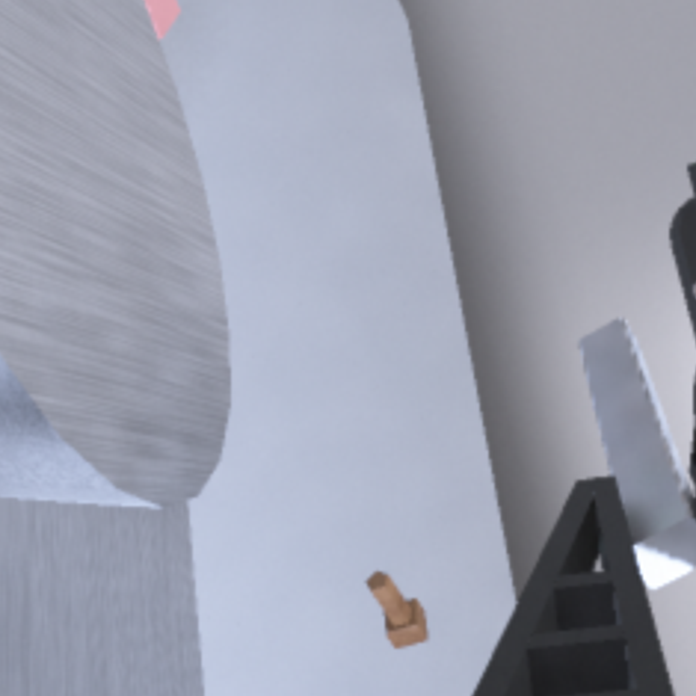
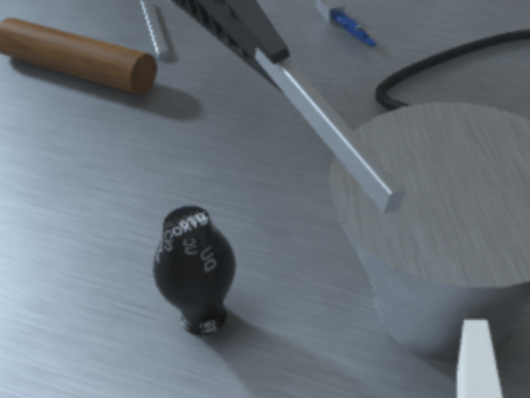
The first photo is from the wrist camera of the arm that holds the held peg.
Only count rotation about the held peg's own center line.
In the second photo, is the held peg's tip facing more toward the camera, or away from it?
Toward

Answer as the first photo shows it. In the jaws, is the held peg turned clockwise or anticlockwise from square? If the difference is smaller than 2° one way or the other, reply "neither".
Anticlockwise

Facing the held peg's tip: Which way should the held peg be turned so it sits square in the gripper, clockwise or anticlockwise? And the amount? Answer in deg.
23° anticlockwise

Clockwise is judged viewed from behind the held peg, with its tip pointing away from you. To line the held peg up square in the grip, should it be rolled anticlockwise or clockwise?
Clockwise
